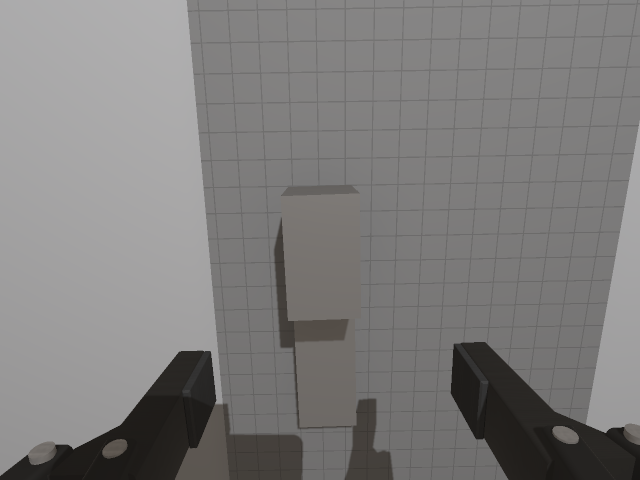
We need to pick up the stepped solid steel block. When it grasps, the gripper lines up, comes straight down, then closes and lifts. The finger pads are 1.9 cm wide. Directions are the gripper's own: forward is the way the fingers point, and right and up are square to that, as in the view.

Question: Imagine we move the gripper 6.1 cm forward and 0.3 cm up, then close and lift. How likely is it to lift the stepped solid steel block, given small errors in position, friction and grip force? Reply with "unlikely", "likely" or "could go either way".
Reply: could go either way

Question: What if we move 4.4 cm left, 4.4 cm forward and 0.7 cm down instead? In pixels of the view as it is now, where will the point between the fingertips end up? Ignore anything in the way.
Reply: (232, 332)

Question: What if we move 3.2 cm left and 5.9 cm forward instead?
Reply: (261, 303)

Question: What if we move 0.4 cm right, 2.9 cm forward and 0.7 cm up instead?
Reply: (340, 314)

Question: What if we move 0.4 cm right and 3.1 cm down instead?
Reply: (345, 451)
